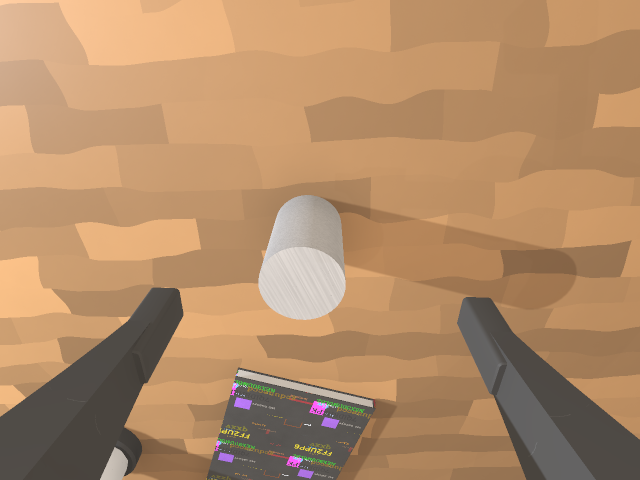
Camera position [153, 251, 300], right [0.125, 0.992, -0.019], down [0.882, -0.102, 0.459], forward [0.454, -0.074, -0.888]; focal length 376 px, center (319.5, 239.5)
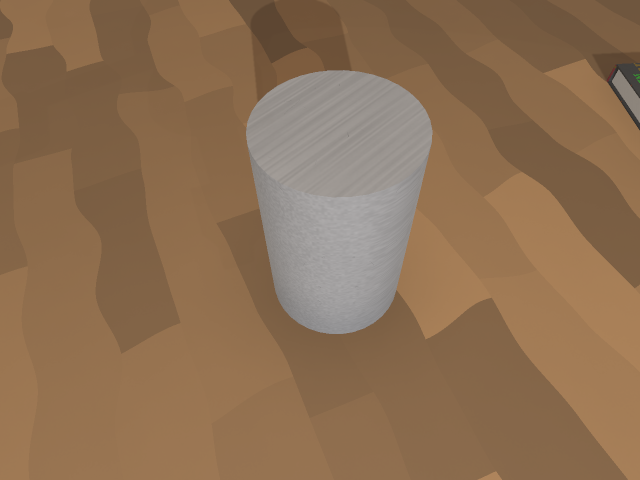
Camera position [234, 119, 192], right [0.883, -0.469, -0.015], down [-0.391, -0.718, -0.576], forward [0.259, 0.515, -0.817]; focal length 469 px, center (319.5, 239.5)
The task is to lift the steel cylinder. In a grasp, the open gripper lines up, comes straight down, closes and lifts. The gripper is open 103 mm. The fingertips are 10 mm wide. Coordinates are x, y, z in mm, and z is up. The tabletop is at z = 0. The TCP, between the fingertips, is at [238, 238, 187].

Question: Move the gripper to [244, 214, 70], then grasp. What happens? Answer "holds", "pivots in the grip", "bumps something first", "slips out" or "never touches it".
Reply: never touches it
